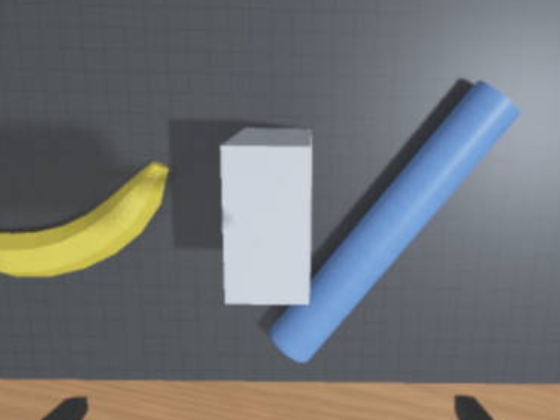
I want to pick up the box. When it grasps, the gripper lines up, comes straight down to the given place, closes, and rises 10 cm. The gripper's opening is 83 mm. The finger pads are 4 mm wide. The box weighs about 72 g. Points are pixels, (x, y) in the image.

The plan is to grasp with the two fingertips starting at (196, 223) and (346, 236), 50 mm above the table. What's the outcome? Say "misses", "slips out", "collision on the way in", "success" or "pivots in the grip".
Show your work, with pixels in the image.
Way in: clear.
The fingers overlap it by 39 mm from their tips.
Width at the pads: 41 mm
Once gripped, the pads press on it about 5° from head-on.
Weight: about 72 g
Center of mass: (273, 206), 12 mm horizontally from the middle of where it's gripped
The pads can hold that.
Answer: success
